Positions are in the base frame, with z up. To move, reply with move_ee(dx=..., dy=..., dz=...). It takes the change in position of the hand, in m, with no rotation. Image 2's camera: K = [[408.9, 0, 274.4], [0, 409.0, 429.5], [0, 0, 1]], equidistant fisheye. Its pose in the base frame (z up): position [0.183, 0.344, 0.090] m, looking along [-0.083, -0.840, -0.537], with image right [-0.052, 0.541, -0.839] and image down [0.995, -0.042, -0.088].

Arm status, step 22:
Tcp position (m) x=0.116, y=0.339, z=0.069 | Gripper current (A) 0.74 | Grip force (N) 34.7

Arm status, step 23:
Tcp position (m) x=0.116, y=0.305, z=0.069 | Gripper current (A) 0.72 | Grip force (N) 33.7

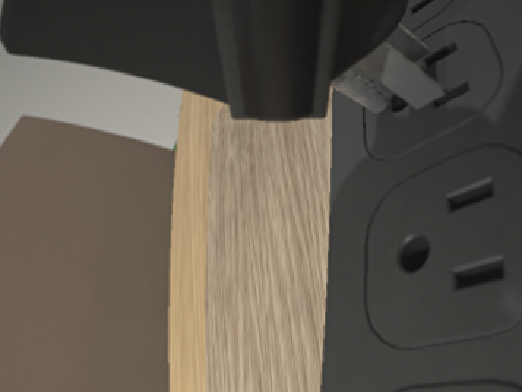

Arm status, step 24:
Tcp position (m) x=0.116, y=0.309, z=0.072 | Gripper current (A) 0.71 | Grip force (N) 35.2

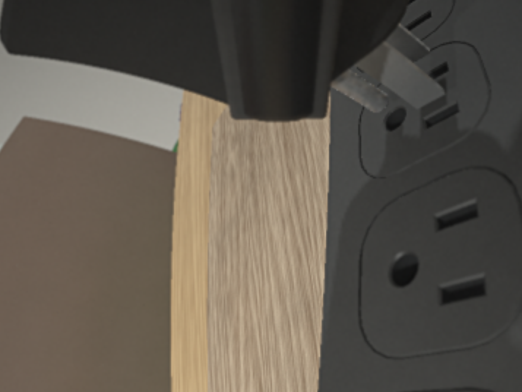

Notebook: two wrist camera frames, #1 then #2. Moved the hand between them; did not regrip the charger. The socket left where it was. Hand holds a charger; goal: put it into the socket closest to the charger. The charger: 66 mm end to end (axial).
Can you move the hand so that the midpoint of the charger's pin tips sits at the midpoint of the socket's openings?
move_ee(dx=0.001, dy=-0.001, dz=-0.004)

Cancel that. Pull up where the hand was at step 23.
x=0.116, y=0.305, z=0.069

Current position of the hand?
x=0.116, y=0.309, z=0.072

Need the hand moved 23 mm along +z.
move_ee(dx=0.000, dy=0.000, dz=0.023)
